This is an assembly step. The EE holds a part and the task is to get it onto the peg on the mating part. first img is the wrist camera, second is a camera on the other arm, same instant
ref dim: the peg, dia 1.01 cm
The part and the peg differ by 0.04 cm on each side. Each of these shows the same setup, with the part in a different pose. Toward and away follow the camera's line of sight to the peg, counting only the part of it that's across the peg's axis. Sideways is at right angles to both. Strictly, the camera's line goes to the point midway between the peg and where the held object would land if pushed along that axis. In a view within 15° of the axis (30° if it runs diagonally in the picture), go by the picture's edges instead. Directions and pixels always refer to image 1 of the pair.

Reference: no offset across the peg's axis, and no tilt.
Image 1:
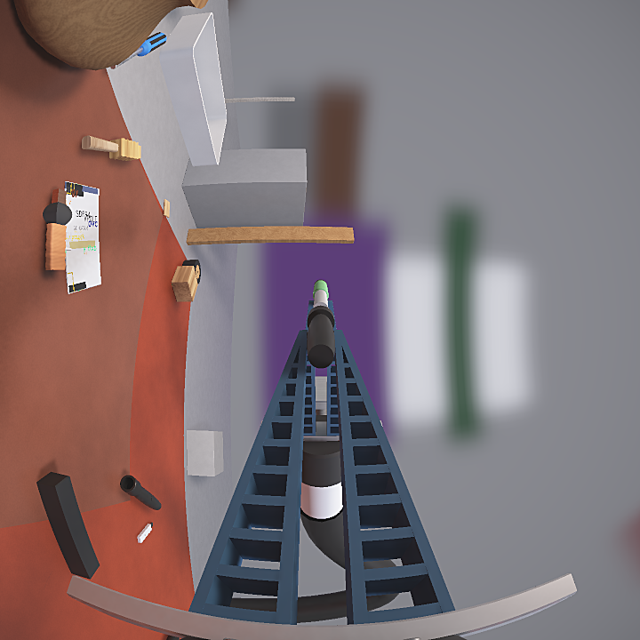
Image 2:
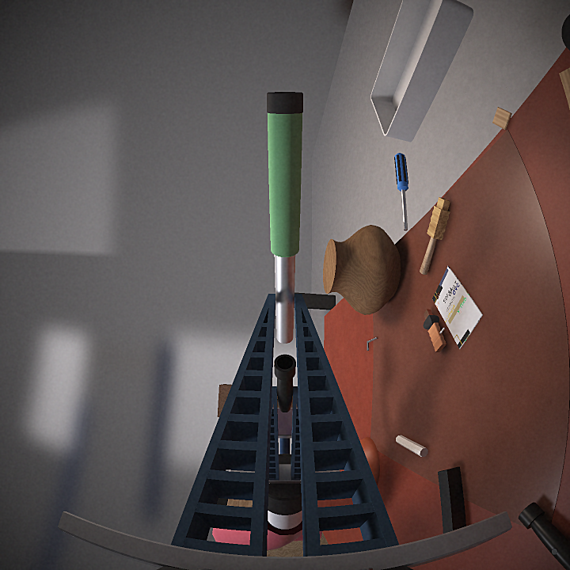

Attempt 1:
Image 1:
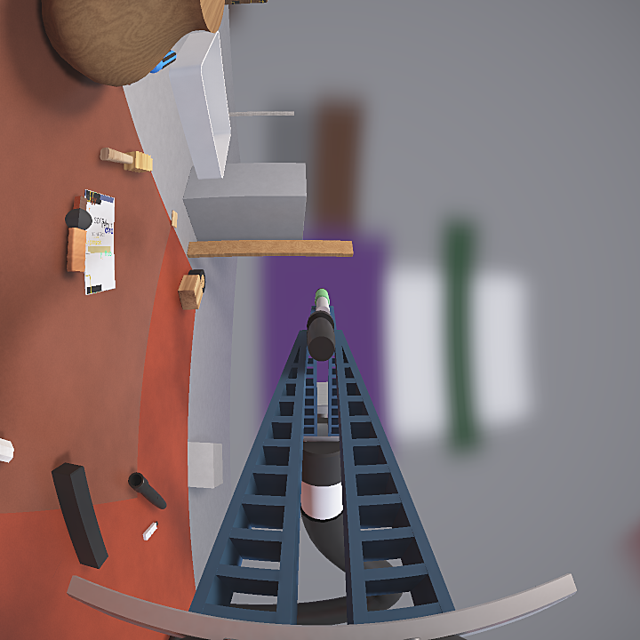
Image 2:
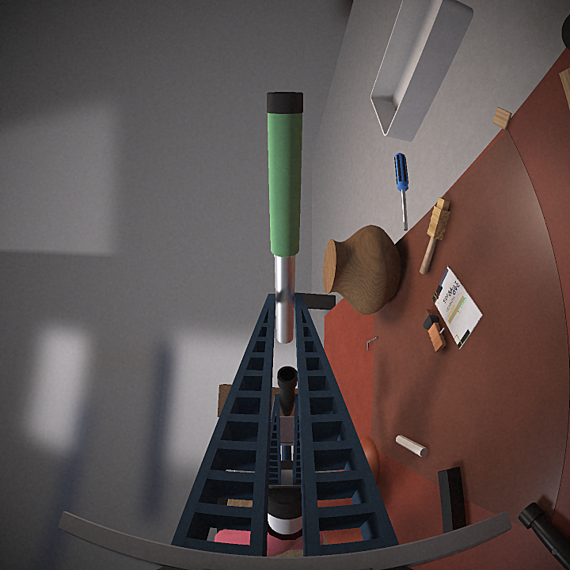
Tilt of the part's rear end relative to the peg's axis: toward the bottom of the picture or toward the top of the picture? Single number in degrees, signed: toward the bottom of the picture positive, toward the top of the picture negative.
-3
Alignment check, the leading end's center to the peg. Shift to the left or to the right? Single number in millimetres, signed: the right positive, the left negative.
+1.9
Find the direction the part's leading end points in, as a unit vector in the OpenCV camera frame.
[0.00, -0.13, 0.99]

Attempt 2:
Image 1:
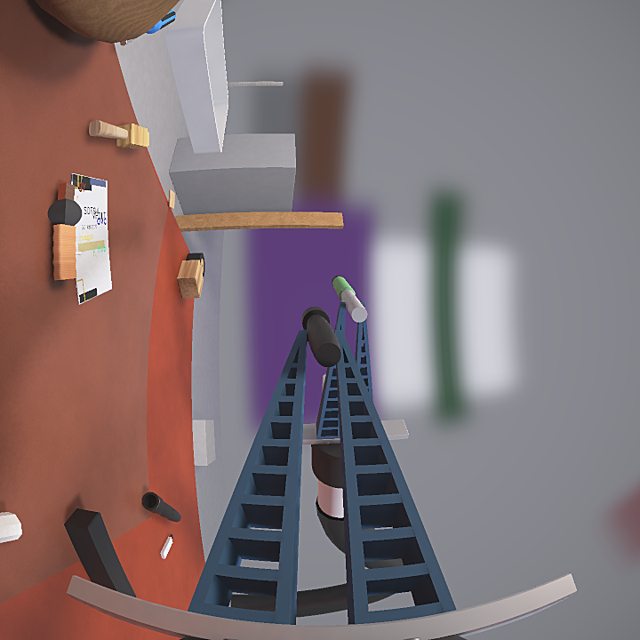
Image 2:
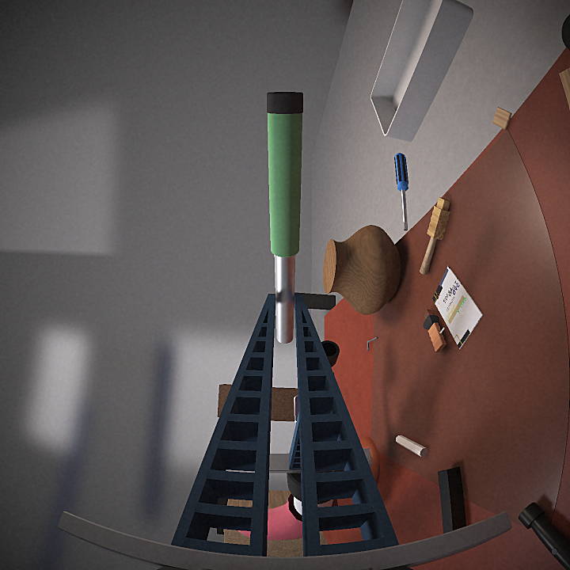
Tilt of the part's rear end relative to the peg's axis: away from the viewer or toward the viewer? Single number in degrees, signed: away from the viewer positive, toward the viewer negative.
-2
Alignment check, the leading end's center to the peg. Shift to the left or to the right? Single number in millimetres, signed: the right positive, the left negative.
+26.2
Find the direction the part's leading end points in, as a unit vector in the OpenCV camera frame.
[-0.09, -0.20, 0.97]
